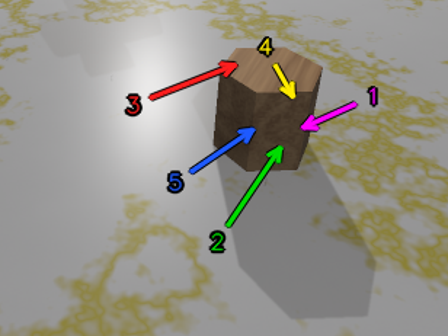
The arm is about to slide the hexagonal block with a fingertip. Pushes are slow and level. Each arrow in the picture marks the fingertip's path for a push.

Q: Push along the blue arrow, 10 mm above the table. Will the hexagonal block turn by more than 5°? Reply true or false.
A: false

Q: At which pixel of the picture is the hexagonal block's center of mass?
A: [265, 107]

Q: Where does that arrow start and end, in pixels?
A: From [191, 171] to [252, 130]
